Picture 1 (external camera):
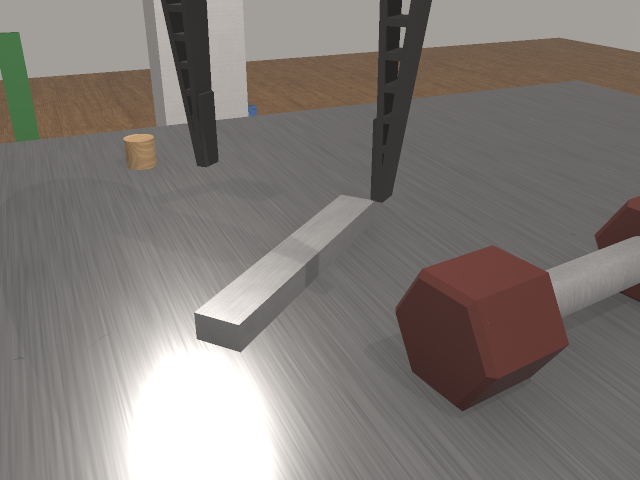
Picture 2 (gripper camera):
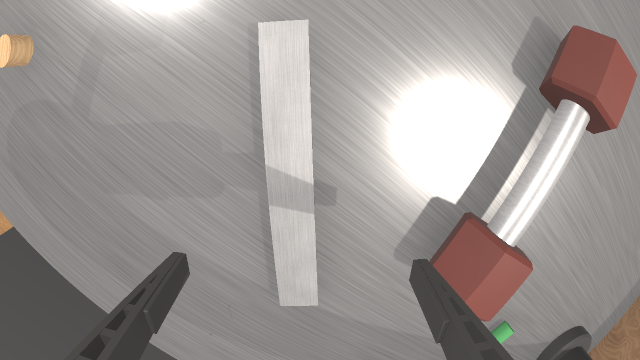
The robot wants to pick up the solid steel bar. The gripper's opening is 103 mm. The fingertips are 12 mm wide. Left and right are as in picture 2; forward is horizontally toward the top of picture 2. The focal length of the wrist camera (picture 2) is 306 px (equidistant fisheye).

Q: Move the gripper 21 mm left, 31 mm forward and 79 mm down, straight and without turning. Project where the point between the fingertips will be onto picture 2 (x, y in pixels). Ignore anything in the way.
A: (270, 158)

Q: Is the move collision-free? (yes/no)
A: no

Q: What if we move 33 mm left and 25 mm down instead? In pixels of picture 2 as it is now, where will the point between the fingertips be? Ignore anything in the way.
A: (237, 242)

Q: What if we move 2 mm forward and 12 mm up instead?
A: (296, 282)

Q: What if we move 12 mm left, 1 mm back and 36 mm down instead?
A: (280, 234)

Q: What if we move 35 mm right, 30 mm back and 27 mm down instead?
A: (363, 285)

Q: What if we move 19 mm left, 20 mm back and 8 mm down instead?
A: (262, 293)

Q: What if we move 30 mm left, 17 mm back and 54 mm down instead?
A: (255, 243)
